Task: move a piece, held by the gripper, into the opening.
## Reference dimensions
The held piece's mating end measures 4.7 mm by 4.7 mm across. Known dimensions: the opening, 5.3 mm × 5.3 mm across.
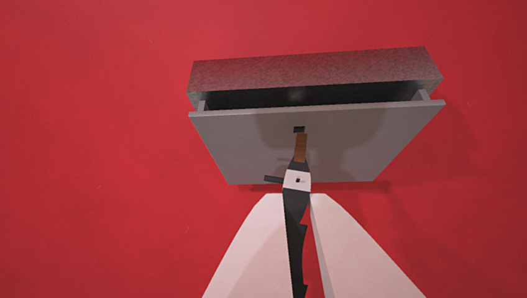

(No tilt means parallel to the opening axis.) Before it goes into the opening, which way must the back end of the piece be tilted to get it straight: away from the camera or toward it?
The back end must be tilted 2.2° away from the camera.

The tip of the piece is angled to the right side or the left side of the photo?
It is angled to the right side.

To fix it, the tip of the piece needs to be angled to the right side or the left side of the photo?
It needs to be angled to the left side.

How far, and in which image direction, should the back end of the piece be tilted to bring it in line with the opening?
9.7° to the right

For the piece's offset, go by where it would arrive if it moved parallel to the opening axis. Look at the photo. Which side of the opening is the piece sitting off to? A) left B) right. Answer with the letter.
B

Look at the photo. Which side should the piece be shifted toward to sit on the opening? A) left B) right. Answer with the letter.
A

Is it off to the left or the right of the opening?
right
